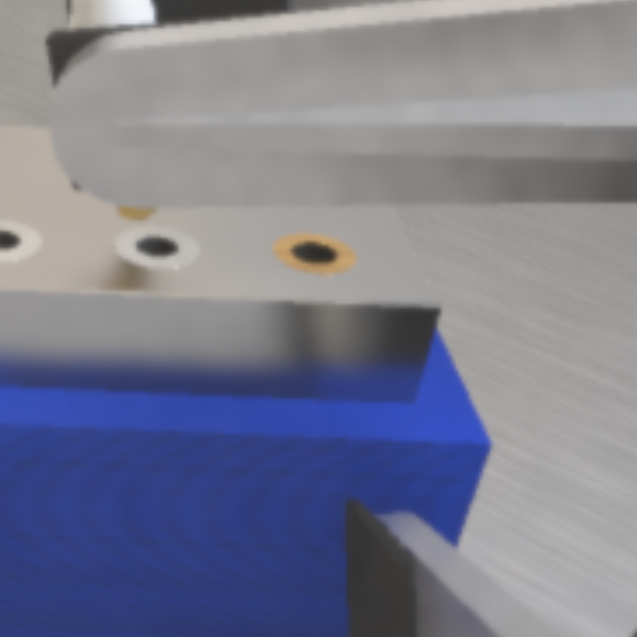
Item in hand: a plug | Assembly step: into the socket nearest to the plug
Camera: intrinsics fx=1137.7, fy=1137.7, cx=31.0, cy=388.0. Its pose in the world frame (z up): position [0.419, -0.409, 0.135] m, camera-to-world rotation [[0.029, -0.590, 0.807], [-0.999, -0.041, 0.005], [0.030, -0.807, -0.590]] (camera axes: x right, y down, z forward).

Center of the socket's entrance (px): (156, 246)
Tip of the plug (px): (138, 213)
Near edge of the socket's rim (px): (155, 257)
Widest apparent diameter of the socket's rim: 43 px
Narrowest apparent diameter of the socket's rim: 21 px
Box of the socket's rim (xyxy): [135, 236, 178, 257]
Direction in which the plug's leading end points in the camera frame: [0.18, 0.75, 0.63]
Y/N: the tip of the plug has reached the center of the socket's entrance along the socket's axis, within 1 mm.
No
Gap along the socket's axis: 4 mm
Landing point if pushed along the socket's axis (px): (136, 240)
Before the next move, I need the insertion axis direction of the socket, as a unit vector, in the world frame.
[0.00, 0.00, -1.00]
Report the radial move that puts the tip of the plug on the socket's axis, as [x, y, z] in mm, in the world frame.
[-1.7, -2.7, 0.0]
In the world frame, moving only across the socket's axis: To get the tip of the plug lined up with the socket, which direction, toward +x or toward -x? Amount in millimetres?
2 mm -x
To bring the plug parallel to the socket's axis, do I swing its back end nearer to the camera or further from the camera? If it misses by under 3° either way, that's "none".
Further
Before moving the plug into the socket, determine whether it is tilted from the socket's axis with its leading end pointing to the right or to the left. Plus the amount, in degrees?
11° right
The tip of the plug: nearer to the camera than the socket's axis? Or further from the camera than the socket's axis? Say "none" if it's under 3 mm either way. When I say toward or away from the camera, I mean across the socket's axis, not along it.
none
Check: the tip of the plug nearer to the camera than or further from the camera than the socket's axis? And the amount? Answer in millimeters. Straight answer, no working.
1 mm further
